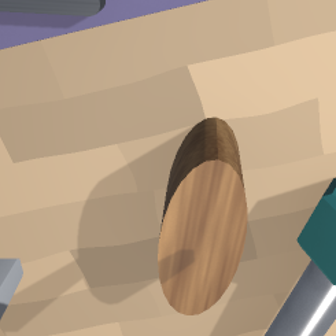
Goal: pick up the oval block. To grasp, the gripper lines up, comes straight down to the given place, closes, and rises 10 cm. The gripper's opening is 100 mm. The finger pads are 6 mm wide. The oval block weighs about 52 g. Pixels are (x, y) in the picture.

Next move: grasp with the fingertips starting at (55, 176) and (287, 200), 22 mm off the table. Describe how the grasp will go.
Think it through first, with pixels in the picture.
Way in: clear.
The fingers overlap it by 16 mm from their tips.
Width at the pads: 32 mm
Once gripped, the pads press on it about 10° from head-on.
Weight: about 52 g
Center of mass: (201, 216), 15 mm horizontally from the middle of where it's gripped
The pads can hold that.
Answer: It's held firmly, and lifts cleanly.
